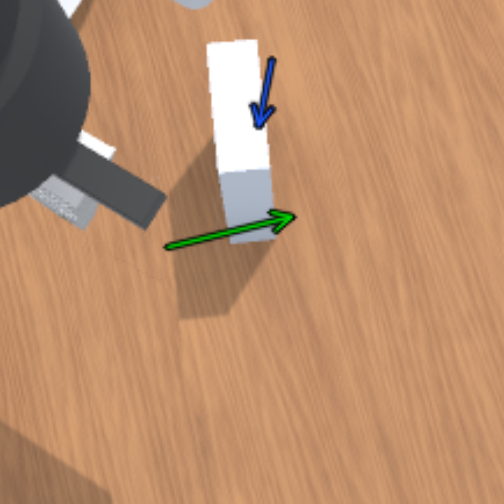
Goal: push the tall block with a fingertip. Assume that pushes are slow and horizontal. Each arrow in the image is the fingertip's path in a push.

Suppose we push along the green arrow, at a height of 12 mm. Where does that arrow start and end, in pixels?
From (167, 247) to (291, 216)

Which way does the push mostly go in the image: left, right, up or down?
right

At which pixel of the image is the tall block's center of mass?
(242, 145)

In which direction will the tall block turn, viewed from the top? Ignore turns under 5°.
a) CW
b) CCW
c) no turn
b
